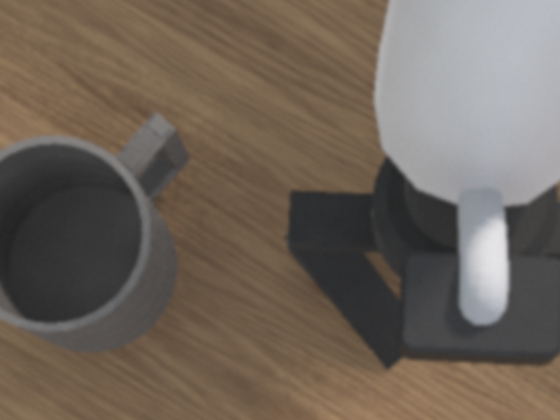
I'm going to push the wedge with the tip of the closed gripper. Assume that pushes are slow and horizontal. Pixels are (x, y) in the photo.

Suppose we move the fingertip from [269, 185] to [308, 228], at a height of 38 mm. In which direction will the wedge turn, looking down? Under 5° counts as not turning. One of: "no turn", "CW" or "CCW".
no turn
